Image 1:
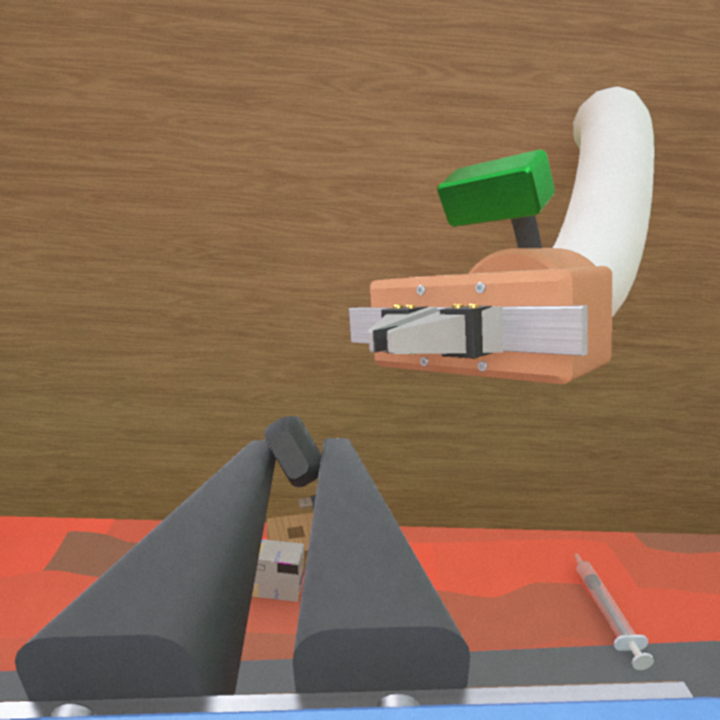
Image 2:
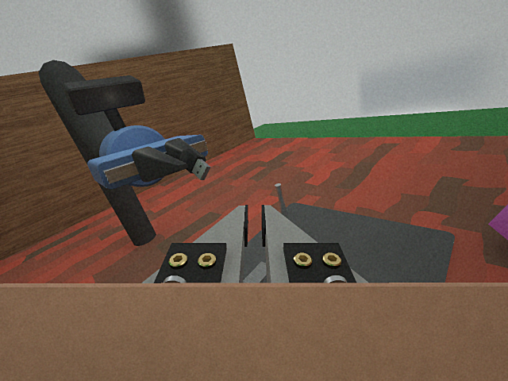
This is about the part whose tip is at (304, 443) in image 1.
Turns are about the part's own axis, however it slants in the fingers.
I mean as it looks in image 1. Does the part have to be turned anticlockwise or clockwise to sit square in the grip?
clockwise

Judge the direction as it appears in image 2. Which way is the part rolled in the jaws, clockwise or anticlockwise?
clockwise

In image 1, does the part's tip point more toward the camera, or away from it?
away
